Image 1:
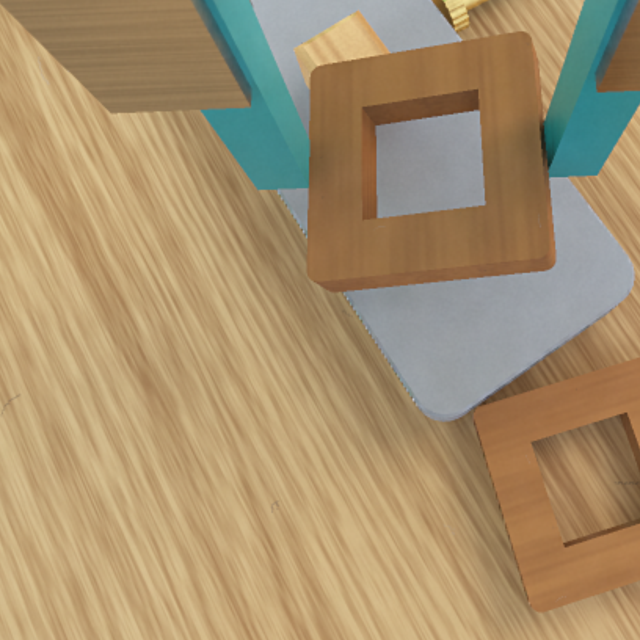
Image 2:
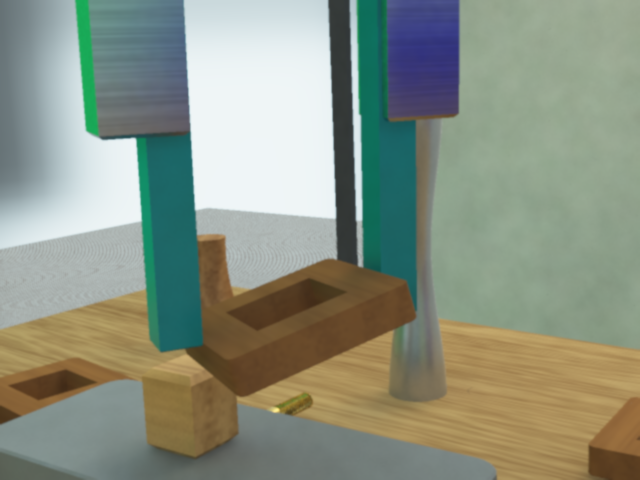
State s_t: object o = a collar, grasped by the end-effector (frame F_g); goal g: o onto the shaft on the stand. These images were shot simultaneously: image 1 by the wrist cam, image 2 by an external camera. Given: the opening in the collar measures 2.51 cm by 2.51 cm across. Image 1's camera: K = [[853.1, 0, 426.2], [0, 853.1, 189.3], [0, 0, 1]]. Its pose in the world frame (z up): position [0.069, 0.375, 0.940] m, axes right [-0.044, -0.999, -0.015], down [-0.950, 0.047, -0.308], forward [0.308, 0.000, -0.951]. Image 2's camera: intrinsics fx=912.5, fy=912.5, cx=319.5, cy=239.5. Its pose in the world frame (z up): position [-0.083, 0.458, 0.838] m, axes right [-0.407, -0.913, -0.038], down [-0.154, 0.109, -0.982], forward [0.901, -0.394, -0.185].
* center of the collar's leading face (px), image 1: (432, 171)
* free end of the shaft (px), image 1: (345, 54)
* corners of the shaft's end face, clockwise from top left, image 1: (303, 46), (355, 15), (388, 61), (336, 93)
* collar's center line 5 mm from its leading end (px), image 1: (426, 162)
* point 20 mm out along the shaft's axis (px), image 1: (336, 12)
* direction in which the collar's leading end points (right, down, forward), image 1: [0.27, 0.34, 0.90]
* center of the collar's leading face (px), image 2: (295, 336)
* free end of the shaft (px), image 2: (188, 364)
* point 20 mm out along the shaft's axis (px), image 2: (183, 297)
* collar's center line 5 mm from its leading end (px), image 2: (290, 318)
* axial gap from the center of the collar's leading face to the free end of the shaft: 14.7 mm
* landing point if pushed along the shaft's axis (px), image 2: (298, 390)
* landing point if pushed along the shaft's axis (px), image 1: (433, 192)
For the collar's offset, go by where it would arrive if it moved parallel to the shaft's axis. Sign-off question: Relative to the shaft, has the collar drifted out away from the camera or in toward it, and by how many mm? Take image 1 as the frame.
In toward the camera, 37.7 mm
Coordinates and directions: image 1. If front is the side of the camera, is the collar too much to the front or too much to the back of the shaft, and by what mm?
Too much to the front, 37.7 mm.
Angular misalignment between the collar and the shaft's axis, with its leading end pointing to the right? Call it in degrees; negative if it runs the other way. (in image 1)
+14
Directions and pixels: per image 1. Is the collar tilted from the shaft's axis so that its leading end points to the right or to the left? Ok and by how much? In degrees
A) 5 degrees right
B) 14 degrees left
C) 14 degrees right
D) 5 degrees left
C
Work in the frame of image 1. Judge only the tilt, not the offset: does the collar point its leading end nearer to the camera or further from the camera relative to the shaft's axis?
nearer
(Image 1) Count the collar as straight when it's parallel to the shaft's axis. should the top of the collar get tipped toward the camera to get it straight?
yes
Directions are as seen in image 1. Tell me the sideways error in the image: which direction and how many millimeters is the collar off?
Right, 15.5 mm
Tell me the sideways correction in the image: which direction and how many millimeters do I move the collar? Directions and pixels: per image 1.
Left, 15.5 mm
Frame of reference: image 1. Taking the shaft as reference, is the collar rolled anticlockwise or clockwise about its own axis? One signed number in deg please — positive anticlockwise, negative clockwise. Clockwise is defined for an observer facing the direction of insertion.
-32
